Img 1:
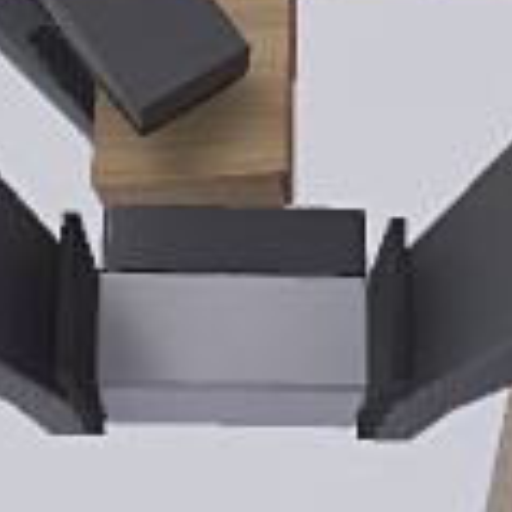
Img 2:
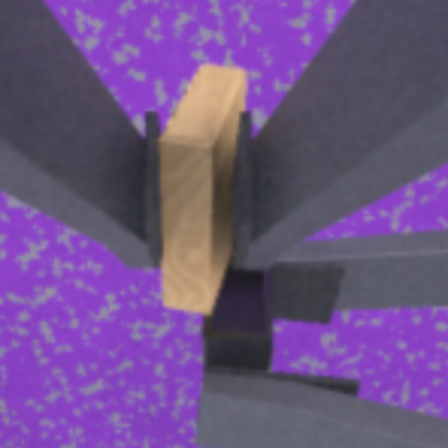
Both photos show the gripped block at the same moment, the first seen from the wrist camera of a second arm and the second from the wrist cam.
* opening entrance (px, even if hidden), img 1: (234, 234)
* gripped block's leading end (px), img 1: (192, 200)

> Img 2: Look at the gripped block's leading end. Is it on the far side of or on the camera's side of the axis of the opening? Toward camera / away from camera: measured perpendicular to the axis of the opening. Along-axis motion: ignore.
camera's side

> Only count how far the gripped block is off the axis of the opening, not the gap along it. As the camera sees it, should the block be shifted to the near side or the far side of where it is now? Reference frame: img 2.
the far side
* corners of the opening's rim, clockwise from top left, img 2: (216, 239), (262, 239), (264, 332), (211, 331)

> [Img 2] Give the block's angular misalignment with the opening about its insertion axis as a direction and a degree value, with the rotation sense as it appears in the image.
clockwise 11 deg

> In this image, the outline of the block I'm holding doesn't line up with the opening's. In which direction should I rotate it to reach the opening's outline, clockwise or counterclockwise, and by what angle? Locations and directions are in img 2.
Counterclockwise, 11°.

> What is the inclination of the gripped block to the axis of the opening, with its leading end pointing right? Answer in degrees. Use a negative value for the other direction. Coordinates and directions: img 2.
-2

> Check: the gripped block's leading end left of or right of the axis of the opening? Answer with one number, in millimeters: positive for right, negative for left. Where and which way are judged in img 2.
-7

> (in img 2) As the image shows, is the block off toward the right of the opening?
No

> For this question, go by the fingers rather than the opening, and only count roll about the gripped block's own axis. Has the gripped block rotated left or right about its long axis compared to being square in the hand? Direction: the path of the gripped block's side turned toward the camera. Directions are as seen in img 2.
left
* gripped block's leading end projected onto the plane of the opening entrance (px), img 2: (205, 301)
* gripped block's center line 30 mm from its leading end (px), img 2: (205, 134)
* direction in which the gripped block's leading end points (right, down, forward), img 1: [-0.02, 0.95, -0.30]
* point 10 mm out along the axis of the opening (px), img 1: (235, 167)
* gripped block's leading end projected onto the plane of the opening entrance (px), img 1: (191, 257)
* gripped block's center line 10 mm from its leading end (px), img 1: (195, 136)
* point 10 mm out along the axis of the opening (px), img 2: (238, 245)
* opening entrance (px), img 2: (238, 282)
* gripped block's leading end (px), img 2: (204, 268)

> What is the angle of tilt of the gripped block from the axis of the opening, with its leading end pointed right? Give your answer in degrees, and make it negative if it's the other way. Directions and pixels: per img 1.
0
